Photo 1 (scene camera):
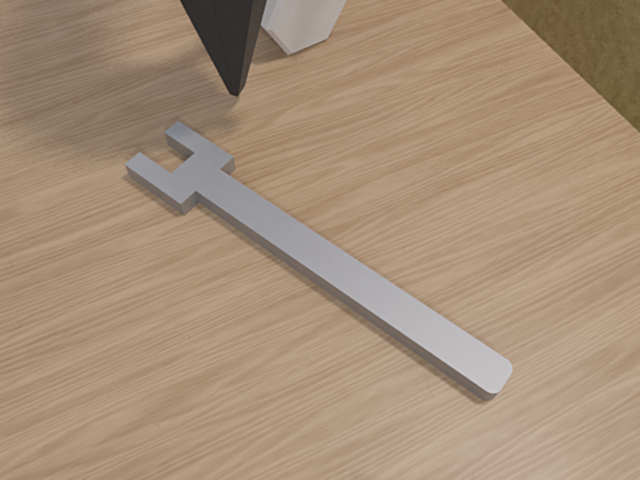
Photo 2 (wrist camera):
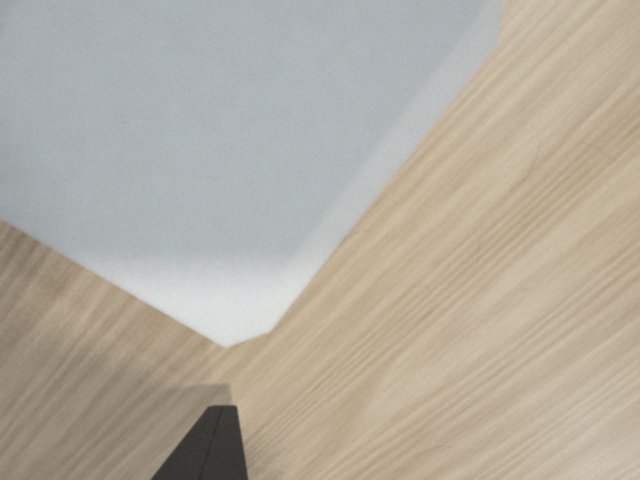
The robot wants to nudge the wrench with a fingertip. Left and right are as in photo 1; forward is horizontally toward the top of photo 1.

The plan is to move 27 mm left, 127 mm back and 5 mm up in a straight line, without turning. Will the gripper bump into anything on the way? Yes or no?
Yes
